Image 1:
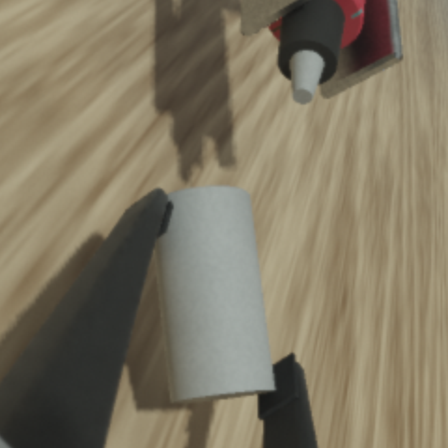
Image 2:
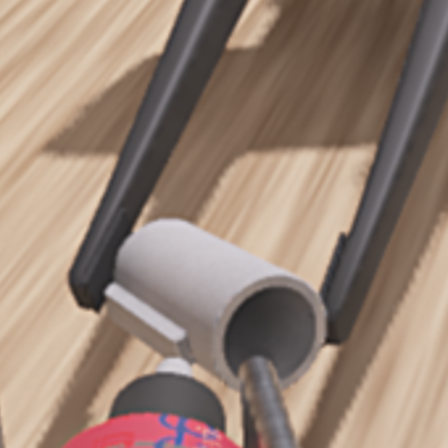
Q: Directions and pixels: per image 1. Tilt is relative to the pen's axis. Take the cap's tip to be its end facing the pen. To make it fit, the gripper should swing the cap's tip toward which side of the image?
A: Right

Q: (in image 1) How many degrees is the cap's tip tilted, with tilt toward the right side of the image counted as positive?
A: -17°

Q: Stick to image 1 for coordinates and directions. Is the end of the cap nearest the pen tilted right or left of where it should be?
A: left

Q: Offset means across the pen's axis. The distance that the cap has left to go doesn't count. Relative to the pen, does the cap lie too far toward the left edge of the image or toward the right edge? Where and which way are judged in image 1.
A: It lies too far toward the left edge.

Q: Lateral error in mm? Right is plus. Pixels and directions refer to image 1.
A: -15.9 mm

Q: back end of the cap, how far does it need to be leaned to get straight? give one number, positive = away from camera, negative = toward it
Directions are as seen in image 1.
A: -25°

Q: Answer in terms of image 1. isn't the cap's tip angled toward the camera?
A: yes

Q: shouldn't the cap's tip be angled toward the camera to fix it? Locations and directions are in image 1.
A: no
